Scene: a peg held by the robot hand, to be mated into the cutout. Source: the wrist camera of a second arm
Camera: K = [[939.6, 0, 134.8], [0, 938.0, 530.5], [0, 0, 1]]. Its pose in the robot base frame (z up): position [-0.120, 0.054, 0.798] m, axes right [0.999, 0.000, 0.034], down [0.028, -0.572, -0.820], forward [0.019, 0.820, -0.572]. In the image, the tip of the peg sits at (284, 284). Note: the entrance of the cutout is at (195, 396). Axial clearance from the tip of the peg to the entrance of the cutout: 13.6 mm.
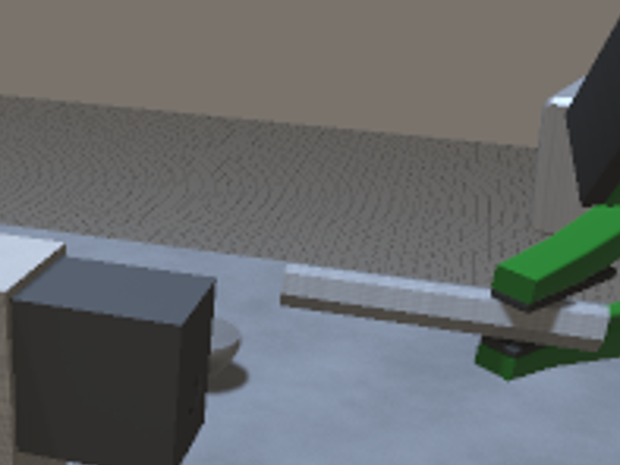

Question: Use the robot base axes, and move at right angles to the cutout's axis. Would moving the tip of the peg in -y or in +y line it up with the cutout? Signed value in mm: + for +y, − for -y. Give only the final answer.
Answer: -21.9

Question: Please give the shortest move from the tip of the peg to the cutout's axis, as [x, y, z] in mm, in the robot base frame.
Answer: [-7.0, -21.9, -20.1]

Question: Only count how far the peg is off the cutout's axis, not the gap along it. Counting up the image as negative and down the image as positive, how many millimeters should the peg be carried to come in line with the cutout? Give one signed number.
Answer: +27.6 mm

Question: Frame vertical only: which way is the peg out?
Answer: Toward the top

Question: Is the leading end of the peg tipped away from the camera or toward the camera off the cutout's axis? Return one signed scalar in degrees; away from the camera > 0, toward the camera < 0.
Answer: 0

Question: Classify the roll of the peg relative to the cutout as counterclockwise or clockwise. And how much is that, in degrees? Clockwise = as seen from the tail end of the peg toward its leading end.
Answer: Hard to tell from this view: somewhere between 0° and 35° counterclockwise. A closer look or another angle would help.

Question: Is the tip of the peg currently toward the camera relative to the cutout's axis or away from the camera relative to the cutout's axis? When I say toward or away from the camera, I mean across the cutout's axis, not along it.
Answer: Away
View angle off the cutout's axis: 79°
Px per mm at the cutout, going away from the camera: 0.9
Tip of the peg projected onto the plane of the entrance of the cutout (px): (226, 276)
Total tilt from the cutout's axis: 0°
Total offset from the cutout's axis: 30.5 mm
